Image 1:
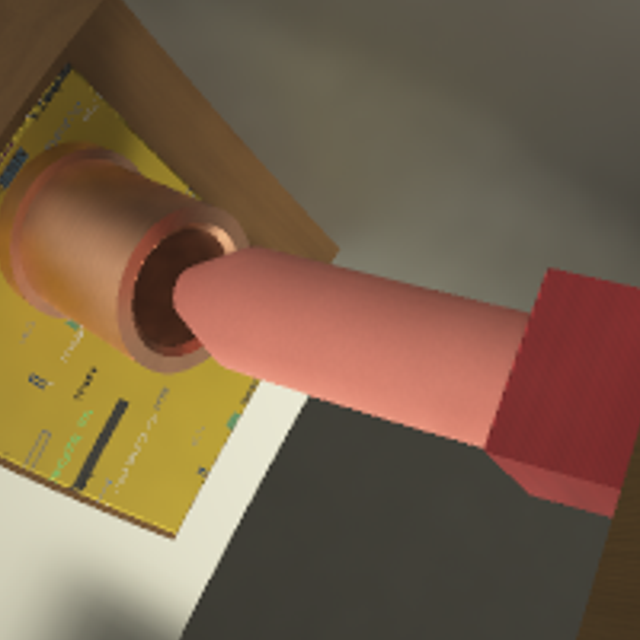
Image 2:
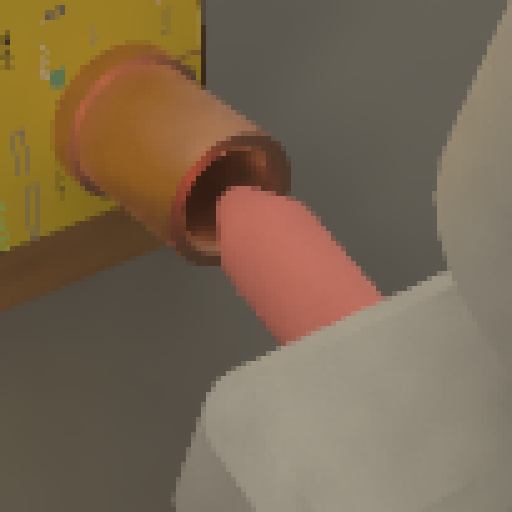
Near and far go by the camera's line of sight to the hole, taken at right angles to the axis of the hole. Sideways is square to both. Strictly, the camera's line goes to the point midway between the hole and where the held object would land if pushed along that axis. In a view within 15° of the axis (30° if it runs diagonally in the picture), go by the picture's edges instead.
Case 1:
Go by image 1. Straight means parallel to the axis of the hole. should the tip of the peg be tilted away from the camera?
yes
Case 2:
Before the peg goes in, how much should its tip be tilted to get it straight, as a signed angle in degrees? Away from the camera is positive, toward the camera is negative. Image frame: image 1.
+7°
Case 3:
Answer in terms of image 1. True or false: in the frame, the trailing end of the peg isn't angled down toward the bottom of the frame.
True
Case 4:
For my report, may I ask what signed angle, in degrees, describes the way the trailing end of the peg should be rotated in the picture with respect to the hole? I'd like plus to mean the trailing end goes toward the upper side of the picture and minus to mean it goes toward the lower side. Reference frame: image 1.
-8°
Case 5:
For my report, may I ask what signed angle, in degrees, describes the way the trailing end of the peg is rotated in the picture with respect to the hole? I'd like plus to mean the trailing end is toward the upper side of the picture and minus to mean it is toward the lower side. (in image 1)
+8°
